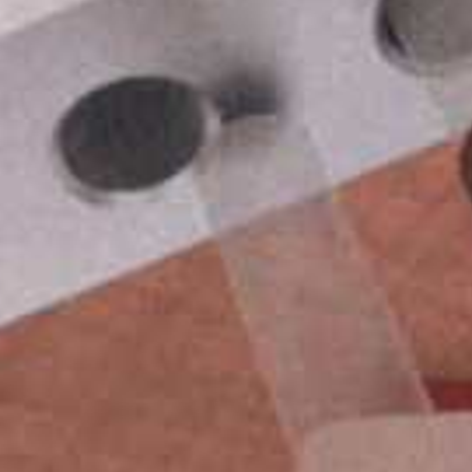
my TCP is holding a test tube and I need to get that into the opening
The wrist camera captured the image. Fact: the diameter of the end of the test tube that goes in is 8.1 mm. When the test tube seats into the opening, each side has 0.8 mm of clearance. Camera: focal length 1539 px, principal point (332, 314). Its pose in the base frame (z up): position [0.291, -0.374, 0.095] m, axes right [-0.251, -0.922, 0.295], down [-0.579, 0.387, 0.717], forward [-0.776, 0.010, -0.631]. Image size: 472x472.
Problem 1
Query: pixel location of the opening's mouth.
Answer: (136, 144)
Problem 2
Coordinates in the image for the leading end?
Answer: (252, 158)
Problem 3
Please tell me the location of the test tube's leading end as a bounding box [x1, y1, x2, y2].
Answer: [198, 115, 306, 200]
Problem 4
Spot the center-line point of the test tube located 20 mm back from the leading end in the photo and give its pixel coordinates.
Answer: (345, 389)
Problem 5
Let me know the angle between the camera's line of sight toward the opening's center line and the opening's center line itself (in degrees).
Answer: 42.5°
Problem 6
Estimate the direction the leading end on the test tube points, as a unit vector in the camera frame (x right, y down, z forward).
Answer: [-0.29, -0.72, 0.63]
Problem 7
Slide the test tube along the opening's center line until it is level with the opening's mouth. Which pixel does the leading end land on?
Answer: (244, 138)
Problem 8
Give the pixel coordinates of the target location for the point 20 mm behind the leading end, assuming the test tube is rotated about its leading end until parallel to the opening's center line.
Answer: (345, 389)
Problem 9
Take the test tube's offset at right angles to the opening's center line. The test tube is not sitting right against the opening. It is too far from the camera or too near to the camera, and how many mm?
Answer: Too far from the camera, by 2.7 mm.
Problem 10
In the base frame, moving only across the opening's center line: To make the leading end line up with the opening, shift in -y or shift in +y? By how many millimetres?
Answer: +y, 6.5 mm
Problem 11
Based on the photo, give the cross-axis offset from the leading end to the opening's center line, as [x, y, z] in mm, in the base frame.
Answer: [3.2, 6.5, 0.0]
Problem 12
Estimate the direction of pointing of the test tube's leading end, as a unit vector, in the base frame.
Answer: [0.00, 0.00, -1.00]
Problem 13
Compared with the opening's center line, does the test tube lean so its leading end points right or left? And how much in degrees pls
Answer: 0.0°
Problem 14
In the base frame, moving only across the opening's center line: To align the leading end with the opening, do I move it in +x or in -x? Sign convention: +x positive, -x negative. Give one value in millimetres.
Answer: +3.2
